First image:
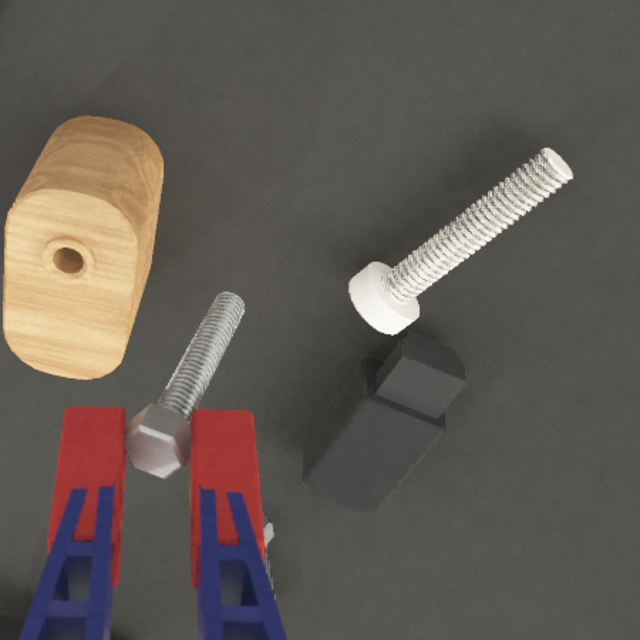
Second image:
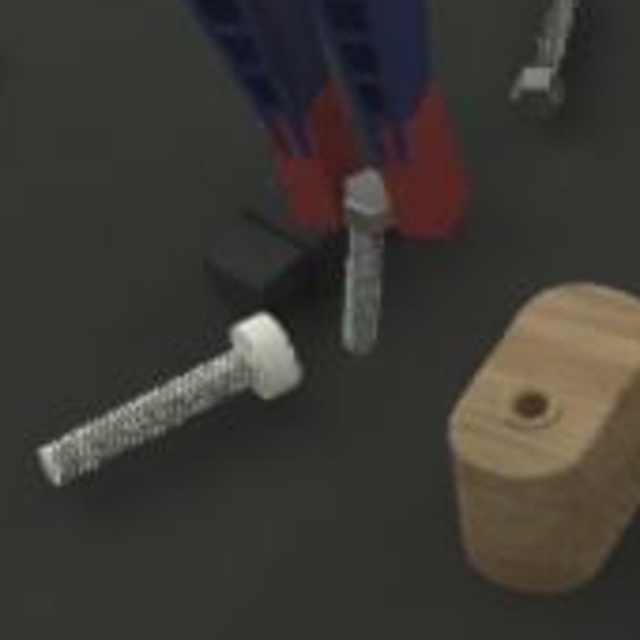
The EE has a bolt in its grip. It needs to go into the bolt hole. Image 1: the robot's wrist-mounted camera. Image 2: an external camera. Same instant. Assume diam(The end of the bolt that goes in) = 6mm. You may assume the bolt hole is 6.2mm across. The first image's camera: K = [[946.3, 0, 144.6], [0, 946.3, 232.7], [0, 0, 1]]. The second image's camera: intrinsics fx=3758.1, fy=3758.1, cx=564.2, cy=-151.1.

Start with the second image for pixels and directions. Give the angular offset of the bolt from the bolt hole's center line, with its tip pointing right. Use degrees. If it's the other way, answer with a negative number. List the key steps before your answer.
Tip at x=358, y=340
30 mm back along its center line: x=368, y=228
If it were straight, that would be at x=338, y=218
The difference has a component of 28.2 px right
At about 5.81 px/mm, that's 28.2 / 5.81 = 4.9 mm
Its tail end leans asin(4.9 / 30) = 9° that way, so its tip points left
Answer: -9

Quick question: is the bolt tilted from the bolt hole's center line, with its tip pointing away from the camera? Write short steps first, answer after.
If it were straight, the bolt would be seen about 45° from end-on
It's seen about 40° from end-on
Its tail end leans 45 - 40 = 5° towards the camera, so its tip points away from the camera
Answer: yes

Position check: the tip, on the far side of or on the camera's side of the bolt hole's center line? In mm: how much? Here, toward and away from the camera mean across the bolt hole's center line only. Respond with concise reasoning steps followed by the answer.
The second image: tip at x=358, y=340, bolt hole at x=530, y=402
The first image: tip at x=230, y=304, bolt hole at x=67, y=263
Let g be the gap along the axis, d the offset away from the second image's camera, and s the offset to the right in the second image
s ≈ -28.4 mm
In the second image it looks 14.9 mm out along the axis: 0.69 g + 0.72 d + 0.02 s = 14.9
In the first image it looks 30.5 mm across the axis (right is positive): 0.76 d - 0.65 s = 30.5
Solving: g = 5.9 mm, d = 15.8 mm
Answer: far side, 15.8 mm

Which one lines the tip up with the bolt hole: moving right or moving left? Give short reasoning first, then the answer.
Tip at x=358, y=340, bolt hole at x=530, y=402
Gap along the axis ≈ 6.1 mm
Pushed straight in, it lands at x=362, y=363
Its miss has a component of 160.4 px left
Scale that way ≈ 5.65 px/mm
Offset = 160.4 / 5.65 = 28.4 mm
Answer: right
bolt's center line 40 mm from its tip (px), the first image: x=151, y=454
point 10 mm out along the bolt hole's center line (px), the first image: x=53, y=294
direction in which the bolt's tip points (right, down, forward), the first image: [0.37, -0.51, 0.78]
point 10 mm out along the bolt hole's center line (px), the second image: x=525, y=362
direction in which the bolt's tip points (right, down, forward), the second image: [-0.09, 0.73, 0.68]
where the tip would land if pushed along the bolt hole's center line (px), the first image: x=233, y=284
